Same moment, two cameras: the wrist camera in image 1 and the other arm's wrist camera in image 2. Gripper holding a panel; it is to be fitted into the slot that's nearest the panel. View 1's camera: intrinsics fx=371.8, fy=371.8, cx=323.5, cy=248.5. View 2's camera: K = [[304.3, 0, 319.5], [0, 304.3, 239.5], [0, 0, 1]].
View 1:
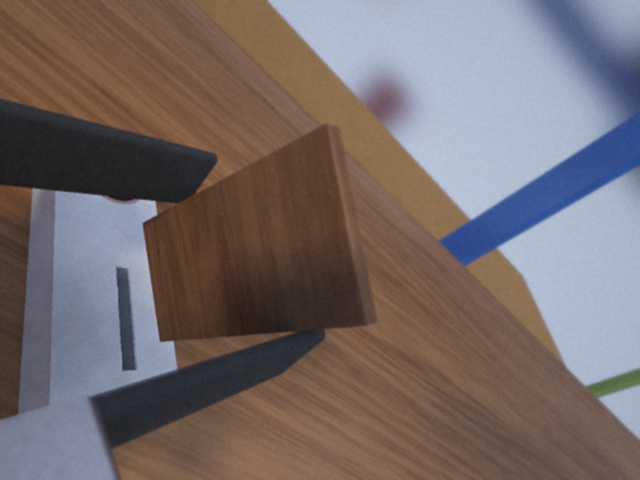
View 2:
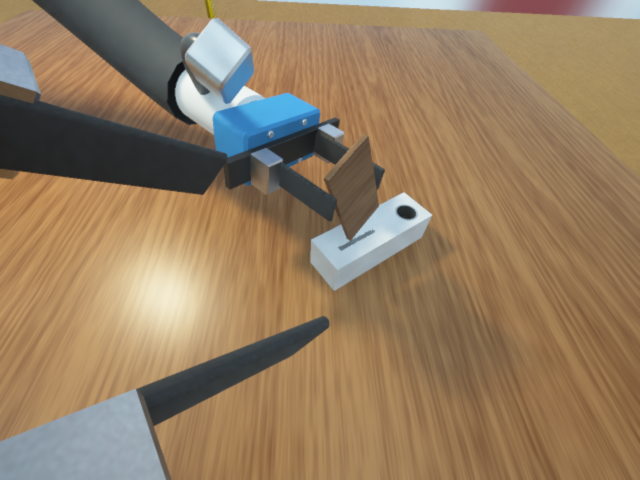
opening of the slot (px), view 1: (125, 314)
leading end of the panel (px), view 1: (156, 281)
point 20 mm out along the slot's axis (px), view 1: (152, 287)
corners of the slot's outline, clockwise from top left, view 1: (116, 266), (128, 267), (136, 369), (123, 370)
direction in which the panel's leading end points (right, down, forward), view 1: [-0.75, 0.20, 0.63]
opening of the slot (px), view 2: (357, 239)
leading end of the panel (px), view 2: (363, 222)
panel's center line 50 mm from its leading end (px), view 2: (353, 185)
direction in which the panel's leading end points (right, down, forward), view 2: [0.25, 0.44, 0.86]
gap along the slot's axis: 21 mm
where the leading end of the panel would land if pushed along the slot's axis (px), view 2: (359, 239)
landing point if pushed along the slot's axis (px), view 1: (128, 310)

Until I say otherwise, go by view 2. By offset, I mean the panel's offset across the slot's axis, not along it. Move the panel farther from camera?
No

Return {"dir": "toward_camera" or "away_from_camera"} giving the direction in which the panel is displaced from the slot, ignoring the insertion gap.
{"dir": "away_from_camera"}

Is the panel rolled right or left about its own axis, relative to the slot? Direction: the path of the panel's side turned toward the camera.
right

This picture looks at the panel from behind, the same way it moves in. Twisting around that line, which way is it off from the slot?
Counterclockwise.

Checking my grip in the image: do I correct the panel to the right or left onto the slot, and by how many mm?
Left, 2 mm

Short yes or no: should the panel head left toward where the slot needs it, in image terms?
Yes

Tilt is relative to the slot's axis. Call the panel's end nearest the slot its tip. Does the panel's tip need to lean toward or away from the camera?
It needs to lean toward the camera.

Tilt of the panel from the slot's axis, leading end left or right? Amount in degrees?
right, 13°
